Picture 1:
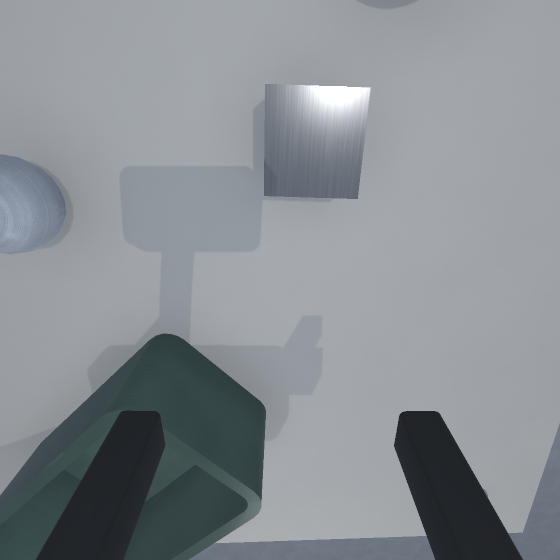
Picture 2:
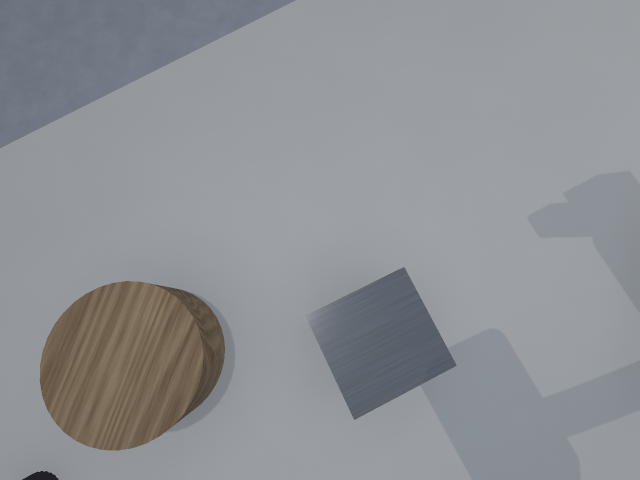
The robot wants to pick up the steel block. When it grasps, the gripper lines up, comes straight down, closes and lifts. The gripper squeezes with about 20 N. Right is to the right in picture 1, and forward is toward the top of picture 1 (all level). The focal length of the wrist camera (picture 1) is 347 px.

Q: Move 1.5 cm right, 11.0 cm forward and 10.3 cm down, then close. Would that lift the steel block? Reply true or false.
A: false

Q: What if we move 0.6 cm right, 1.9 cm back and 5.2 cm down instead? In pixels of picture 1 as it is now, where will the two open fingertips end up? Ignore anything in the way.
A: (216, 371) and (369, 371)

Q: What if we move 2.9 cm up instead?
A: (124, 528) and (434, 528)
